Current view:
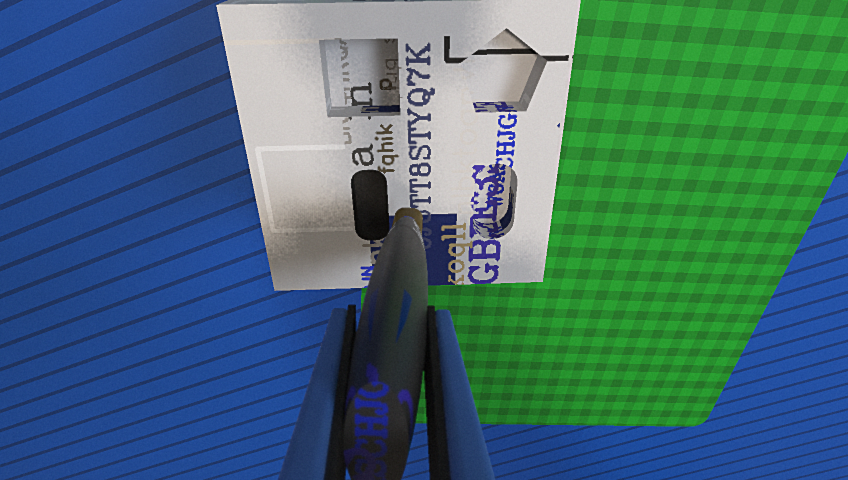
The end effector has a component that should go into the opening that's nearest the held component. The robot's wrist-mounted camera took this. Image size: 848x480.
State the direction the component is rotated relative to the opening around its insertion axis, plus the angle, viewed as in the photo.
clockwise, 4°

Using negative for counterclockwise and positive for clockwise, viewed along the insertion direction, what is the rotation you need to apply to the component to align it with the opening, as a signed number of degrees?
-4°

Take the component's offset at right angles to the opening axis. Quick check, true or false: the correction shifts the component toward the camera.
True

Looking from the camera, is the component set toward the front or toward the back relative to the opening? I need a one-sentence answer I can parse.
It is set toward the back.

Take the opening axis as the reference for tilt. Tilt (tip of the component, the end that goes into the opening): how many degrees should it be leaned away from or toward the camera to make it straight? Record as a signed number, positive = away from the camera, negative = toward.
-8°

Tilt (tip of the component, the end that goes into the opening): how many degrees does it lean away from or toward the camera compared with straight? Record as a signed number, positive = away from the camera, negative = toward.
8°

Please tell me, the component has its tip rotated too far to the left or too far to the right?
Too far to the right.

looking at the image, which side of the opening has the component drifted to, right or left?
right

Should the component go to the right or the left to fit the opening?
It should go to the left.
